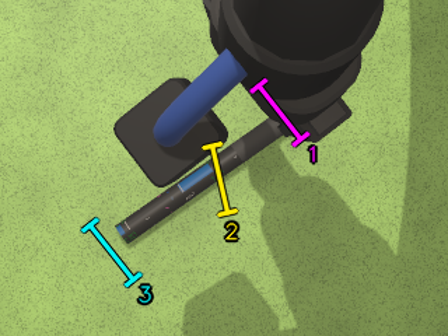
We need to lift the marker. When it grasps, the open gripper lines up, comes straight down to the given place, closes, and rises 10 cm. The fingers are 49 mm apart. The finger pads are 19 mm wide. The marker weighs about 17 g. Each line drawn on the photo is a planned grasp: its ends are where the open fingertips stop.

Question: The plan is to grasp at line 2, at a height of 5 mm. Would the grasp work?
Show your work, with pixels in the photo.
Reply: Open fingertips: (212, 146) and (227, 212)
Way in: clear.
The fingers overlap it by 11 mm from their tips.
Width at the pads: 21 mm
Once gripped, the pads press on it head-on.
Weight: about 17 g
Center of mass: (202, 178), 13 mm horizontally from the middle of where it's gripped
The pads can hold that.
Answer: Yes.
